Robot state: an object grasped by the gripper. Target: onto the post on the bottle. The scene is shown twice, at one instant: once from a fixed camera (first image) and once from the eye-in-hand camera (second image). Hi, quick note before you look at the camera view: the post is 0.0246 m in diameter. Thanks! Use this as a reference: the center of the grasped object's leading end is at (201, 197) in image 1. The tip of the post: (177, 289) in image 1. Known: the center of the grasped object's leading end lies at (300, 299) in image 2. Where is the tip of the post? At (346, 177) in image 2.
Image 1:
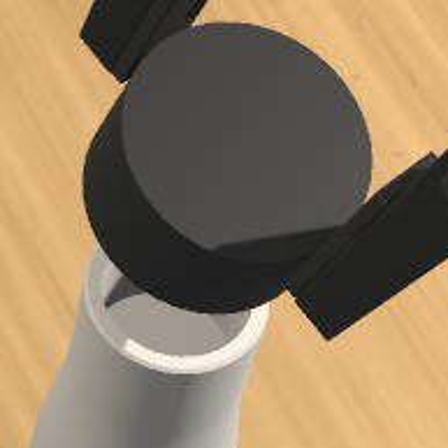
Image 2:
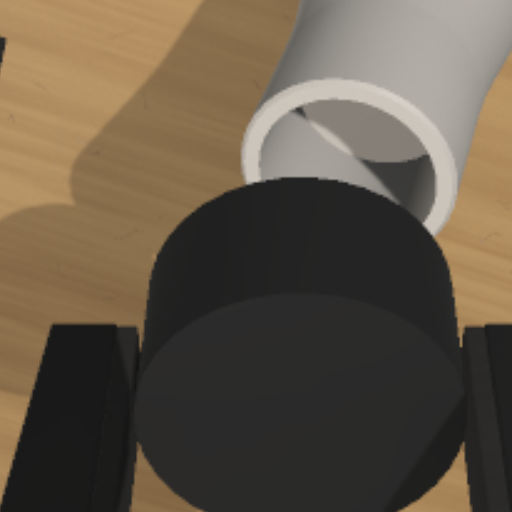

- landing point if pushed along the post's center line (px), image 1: (176, 289)
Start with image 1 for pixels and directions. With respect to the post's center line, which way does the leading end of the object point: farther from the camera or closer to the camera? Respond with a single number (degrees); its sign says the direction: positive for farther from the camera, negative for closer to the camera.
7
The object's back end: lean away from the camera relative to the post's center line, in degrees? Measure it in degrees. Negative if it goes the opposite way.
-7
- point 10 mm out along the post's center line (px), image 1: (188, 247)
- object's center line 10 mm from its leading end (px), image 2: (300, 367)
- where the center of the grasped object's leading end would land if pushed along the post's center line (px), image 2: (346, 177)
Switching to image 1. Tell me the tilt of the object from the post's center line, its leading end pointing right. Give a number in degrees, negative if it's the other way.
-11
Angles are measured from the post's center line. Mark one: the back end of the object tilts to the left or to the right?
right
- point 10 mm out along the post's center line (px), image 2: (326, 231)
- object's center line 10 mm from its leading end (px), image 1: (228, 164)
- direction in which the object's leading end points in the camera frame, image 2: [0.00, -0.62, 0.79]
